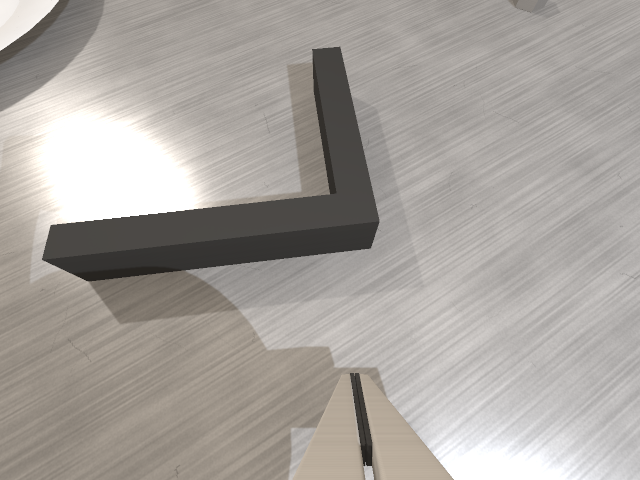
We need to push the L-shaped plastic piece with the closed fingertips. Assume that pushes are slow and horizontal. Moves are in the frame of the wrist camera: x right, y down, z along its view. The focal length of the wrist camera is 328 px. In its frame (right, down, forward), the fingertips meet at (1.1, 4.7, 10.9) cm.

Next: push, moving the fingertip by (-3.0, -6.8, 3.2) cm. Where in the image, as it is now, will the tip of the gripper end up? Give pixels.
(276, 191)

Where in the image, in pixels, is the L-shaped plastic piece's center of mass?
(275, 189)

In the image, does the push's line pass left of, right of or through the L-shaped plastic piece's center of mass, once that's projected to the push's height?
Through it

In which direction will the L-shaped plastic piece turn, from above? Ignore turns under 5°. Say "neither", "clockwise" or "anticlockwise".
neither
